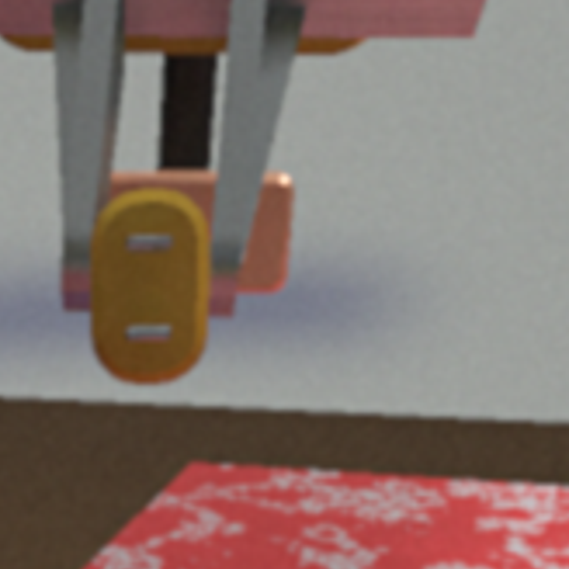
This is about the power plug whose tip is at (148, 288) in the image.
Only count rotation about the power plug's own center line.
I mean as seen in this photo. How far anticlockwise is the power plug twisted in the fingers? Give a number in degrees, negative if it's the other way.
4
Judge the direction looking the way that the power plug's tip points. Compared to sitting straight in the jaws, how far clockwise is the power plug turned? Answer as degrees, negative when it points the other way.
4
